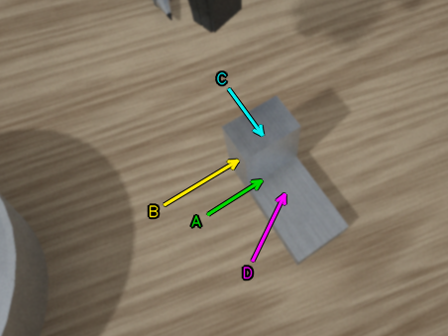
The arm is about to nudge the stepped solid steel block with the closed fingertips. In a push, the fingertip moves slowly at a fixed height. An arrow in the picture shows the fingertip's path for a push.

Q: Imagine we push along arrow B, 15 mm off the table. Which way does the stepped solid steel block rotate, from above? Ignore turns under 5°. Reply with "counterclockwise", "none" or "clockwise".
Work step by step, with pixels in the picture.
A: The push goes from (164, 204) to (237, 160).
In the picture, it goes mostly right.
The center of mass is at (274, 168).
The push's line passes above the center of mass.
Pushing right, above the center of mass, turns it clockwise.
Answer: clockwise
